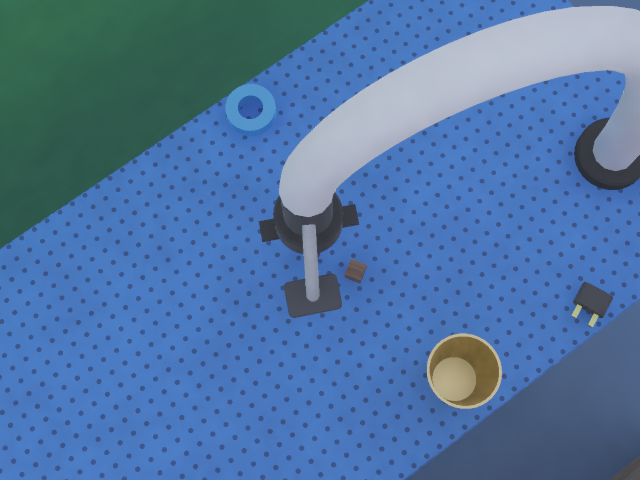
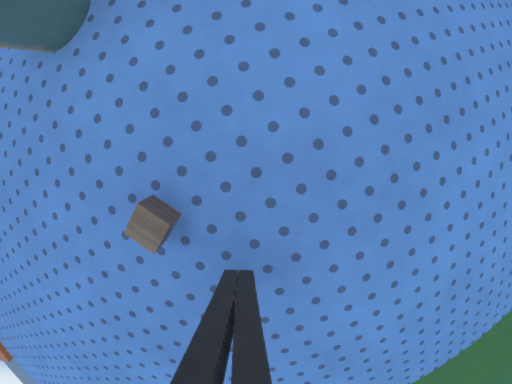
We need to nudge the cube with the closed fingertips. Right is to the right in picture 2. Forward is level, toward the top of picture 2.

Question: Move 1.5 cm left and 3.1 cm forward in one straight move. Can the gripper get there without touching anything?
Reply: Yes.

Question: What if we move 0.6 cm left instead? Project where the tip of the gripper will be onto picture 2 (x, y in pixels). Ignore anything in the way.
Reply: (228, 283)

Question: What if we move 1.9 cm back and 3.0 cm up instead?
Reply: (236, 344)

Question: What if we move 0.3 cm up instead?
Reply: (238, 287)

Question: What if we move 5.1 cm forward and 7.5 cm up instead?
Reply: (205, 274)
